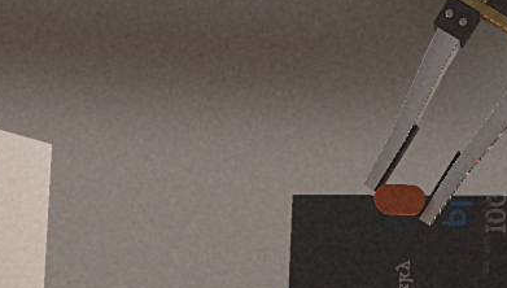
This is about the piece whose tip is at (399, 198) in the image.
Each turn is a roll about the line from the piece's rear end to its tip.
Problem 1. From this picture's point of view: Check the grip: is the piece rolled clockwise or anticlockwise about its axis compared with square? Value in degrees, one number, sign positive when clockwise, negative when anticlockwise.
-29.9
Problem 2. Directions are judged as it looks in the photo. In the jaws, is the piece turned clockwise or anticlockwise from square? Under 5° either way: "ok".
anticlockwise
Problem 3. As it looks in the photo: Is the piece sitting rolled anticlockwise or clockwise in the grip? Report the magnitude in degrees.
29.9° anticlockwise
